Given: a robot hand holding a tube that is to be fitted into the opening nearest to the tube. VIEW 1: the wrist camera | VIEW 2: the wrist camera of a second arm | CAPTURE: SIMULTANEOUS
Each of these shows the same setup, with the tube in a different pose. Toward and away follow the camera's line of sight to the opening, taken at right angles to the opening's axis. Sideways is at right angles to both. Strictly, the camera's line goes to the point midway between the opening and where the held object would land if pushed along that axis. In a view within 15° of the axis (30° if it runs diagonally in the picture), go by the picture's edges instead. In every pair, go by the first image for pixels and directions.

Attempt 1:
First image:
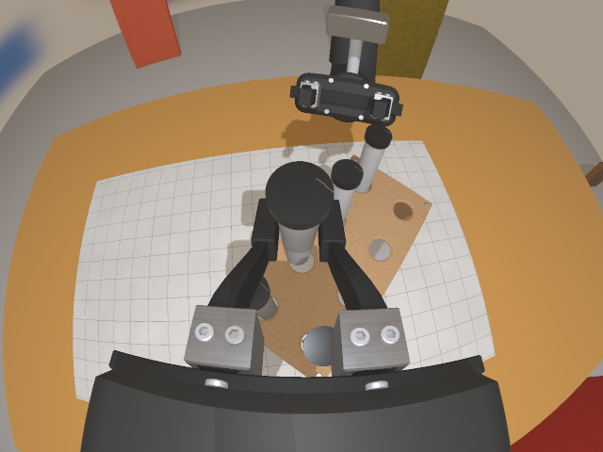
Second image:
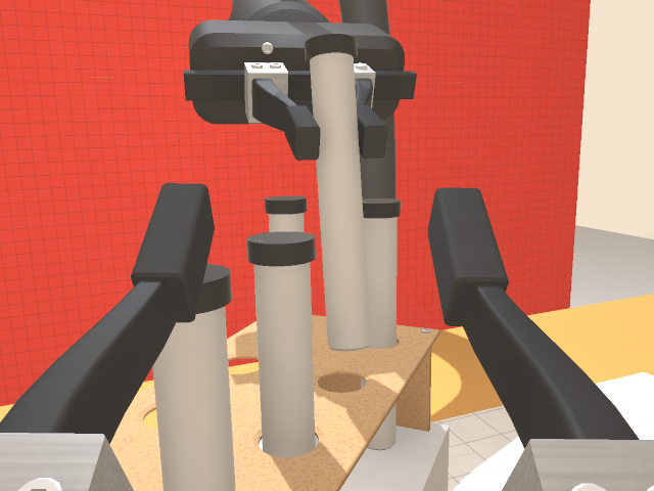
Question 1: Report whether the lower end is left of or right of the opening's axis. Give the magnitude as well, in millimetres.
Left, 3 mm

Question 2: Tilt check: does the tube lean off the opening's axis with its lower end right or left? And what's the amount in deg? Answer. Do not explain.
0°

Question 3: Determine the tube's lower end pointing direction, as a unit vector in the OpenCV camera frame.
[-0.02, 0.26, 0.96]

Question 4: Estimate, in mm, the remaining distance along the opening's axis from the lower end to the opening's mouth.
13 mm

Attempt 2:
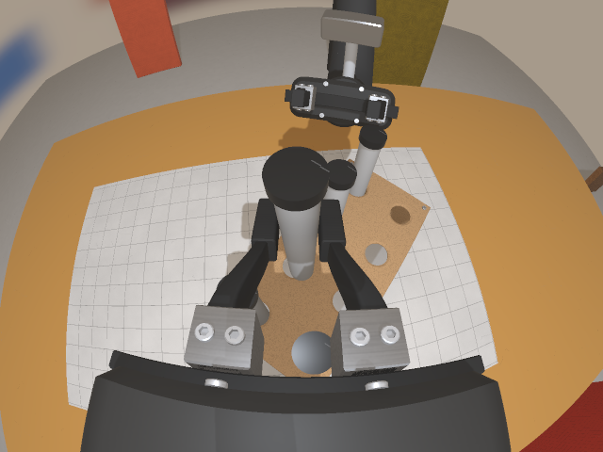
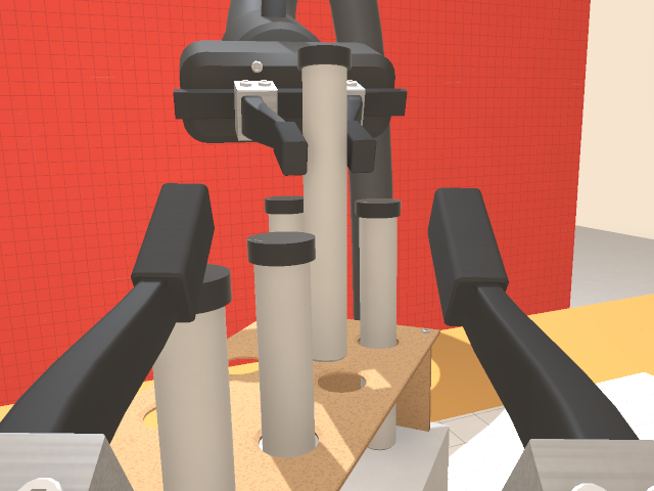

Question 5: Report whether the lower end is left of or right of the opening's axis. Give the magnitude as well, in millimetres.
Right, 5 mm

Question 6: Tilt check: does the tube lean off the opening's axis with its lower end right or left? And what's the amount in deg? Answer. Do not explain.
Right, 2°

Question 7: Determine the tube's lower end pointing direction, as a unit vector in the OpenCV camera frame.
[0.02, 0.40, 0.91]

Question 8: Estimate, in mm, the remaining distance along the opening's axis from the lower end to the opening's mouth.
8 mm

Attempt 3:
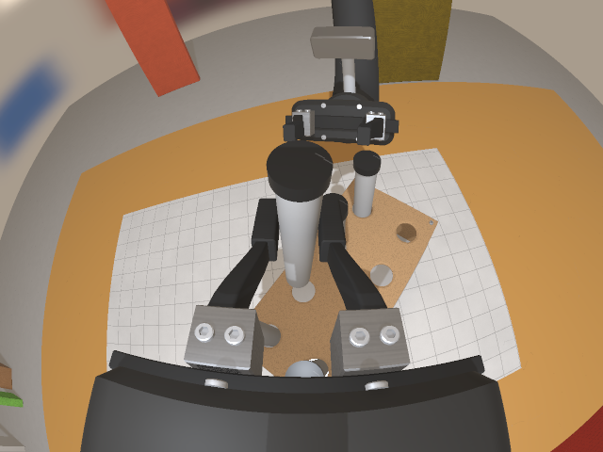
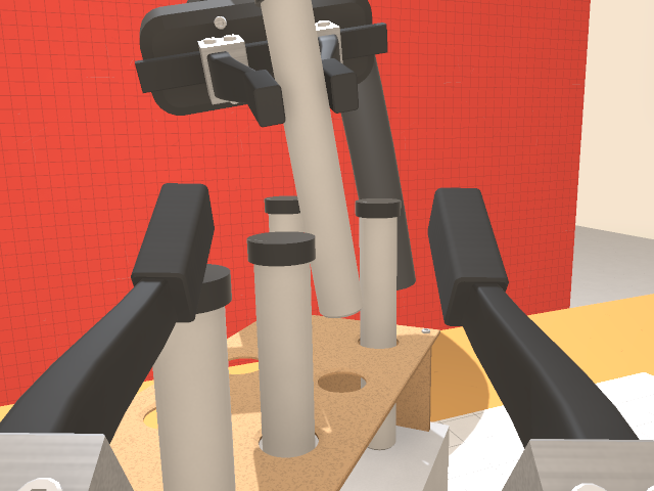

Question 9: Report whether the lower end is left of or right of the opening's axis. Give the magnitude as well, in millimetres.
Right, 2 mm

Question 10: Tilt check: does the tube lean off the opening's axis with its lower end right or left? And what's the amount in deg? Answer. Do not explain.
Left, 8°

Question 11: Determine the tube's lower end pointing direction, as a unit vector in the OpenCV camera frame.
[-0.02, 0.47, 0.88]

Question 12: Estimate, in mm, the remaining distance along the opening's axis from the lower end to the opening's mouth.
28 mm

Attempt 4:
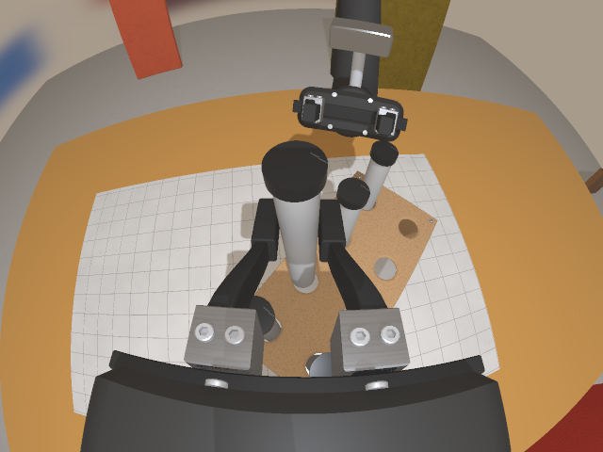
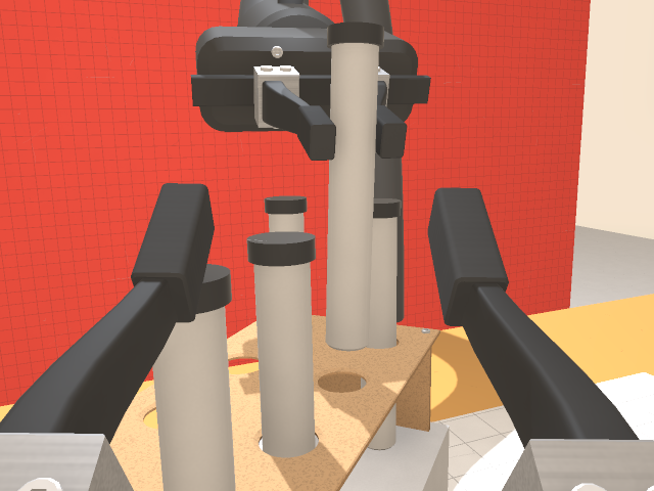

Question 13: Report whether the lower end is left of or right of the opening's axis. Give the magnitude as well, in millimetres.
Left, 2 mm

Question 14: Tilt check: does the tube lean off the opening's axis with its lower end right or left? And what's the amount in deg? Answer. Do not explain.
Right, 2°

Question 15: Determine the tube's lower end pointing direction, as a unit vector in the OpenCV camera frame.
[0.03, 0.47, 0.88]

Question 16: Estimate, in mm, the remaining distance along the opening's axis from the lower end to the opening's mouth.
14 mm

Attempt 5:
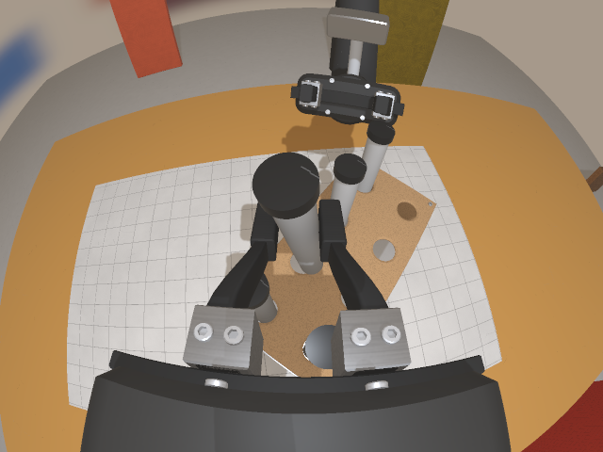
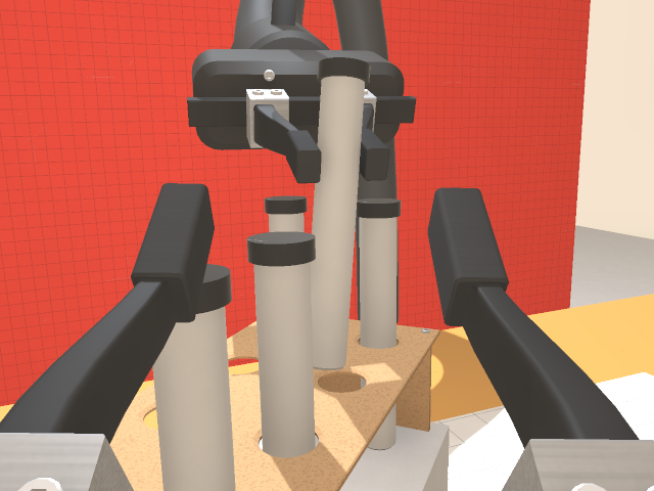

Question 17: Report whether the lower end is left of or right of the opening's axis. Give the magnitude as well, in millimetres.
Right, 6 mm

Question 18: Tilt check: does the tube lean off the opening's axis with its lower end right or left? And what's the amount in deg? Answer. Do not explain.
Right, 6°

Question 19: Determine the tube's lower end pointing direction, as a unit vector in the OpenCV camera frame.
[0.10, 0.35, 0.93]

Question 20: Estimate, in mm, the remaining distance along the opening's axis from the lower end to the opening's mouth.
5 mm

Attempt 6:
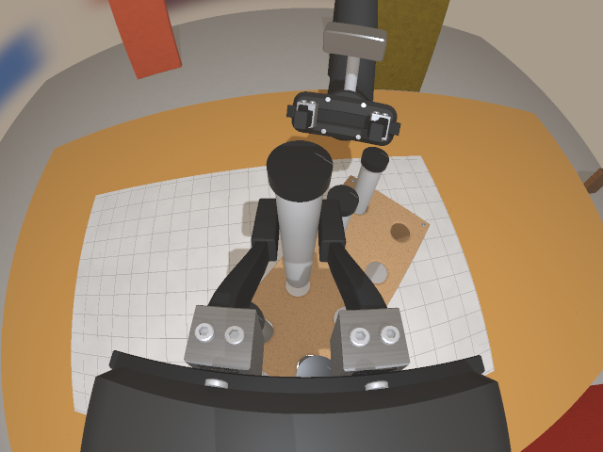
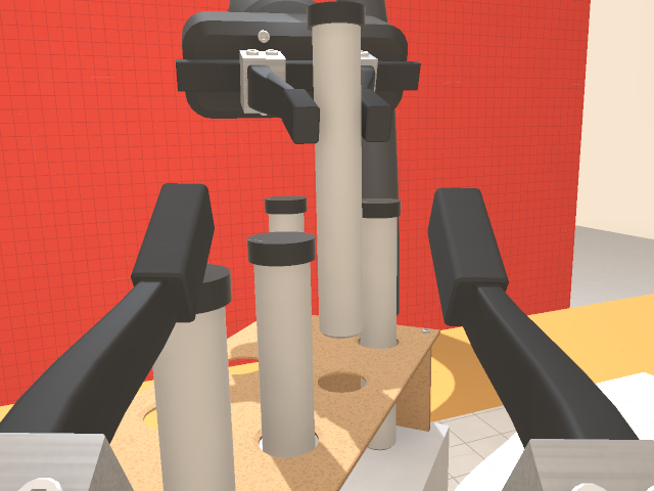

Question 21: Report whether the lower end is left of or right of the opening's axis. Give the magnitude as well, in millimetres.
0 mm

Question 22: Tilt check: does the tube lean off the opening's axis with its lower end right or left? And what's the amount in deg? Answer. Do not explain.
0°

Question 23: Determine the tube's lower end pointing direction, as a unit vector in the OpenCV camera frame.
[-0.02, 0.47, 0.88]

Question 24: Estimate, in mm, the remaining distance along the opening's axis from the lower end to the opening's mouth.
19 mm
